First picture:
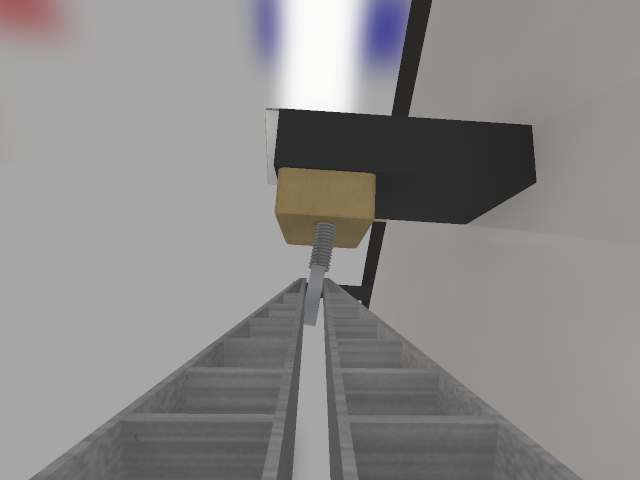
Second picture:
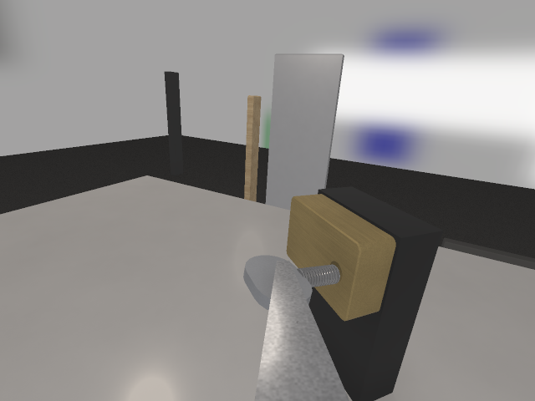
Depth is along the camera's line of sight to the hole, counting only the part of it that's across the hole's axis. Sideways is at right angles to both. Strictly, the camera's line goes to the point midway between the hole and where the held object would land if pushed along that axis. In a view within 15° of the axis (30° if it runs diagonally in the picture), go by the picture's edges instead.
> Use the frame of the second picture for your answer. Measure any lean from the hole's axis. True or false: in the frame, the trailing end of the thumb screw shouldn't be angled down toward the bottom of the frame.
False
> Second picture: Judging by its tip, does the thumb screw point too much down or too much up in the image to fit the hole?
down
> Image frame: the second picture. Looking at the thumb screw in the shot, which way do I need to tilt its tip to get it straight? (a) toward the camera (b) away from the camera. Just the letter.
a
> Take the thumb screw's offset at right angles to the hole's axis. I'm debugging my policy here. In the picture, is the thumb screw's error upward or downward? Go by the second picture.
Downward
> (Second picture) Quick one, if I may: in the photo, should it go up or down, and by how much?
Up, 1.1 mm
